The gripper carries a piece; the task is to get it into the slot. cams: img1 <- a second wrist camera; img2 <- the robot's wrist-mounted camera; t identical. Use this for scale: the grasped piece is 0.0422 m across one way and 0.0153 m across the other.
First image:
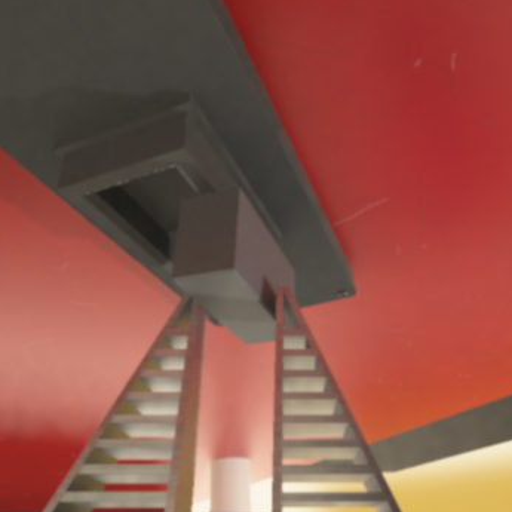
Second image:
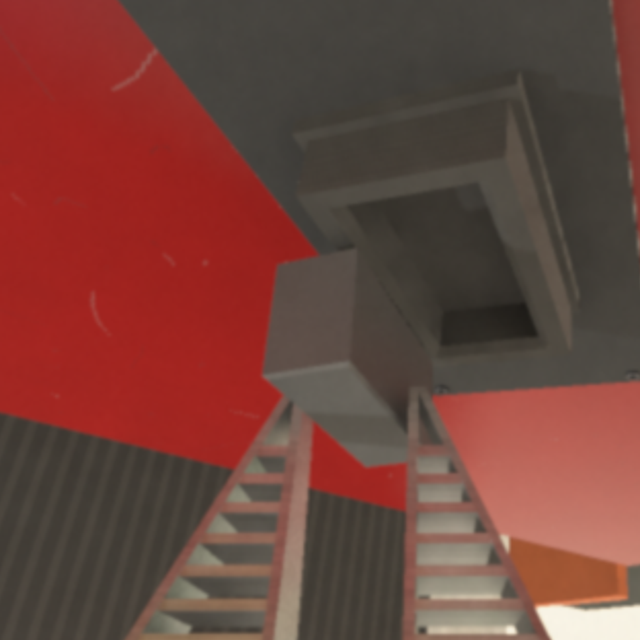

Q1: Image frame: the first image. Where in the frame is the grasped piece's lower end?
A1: [244, 237]
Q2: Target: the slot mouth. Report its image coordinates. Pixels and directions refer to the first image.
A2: [185, 238]
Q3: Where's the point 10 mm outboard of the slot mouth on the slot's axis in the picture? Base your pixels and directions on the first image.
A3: [183, 268]
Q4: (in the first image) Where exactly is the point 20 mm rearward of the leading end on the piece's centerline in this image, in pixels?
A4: [240, 302]
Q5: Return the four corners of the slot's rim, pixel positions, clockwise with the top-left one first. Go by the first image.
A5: [93, 197], [174, 172], [256, 270], [192, 286]
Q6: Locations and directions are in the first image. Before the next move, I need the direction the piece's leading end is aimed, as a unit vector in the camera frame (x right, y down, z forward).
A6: [0.00, -0.88, 0.47]
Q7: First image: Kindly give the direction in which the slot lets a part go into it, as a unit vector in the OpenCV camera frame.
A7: [-0.08, -0.86, 0.51]
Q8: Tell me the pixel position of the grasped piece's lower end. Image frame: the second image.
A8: [364, 317]
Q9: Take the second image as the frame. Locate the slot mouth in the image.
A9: [454, 287]
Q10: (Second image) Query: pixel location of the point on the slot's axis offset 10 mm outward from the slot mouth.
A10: [451, 332]
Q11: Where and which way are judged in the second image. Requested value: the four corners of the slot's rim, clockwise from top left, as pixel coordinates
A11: [344, 214], [477, 191], [539, 344], [439, 353]
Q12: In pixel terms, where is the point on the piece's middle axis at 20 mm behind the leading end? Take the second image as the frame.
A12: [359, 408]
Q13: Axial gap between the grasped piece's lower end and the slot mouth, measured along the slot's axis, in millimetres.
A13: 5 mm
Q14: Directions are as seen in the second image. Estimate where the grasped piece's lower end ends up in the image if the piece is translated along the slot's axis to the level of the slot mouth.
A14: [367, 297]
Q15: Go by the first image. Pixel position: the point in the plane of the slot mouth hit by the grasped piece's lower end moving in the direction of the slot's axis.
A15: [244, 223]
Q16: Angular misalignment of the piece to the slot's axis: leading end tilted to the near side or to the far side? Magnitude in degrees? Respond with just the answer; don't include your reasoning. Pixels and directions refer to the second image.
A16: Far side, 3°
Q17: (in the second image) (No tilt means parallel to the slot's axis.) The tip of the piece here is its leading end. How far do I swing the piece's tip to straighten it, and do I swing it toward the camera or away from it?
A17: 3°, toward the camera
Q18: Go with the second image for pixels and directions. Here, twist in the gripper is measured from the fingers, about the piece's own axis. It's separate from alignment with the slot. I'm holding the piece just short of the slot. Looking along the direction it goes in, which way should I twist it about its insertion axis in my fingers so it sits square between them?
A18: Clockwise
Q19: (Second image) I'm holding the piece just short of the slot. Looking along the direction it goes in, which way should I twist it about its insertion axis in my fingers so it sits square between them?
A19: Clockwise
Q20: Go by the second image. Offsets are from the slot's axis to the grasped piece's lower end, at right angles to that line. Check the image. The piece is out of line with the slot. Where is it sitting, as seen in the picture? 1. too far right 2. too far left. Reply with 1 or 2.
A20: 2
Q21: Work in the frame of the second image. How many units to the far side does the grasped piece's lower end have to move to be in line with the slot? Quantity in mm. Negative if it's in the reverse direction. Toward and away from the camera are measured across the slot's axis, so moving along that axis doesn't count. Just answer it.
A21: -7
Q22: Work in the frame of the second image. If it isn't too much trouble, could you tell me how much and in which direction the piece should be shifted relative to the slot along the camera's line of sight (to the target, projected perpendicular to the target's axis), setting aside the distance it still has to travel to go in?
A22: 7 mm toward the camera
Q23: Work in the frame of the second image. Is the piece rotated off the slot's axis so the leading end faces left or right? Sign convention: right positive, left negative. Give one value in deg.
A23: -4
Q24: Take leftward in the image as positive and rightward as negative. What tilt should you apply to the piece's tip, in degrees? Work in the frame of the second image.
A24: -4°
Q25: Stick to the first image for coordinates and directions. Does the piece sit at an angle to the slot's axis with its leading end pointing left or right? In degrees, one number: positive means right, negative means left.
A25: +4
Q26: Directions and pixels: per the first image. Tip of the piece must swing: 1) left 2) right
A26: 1
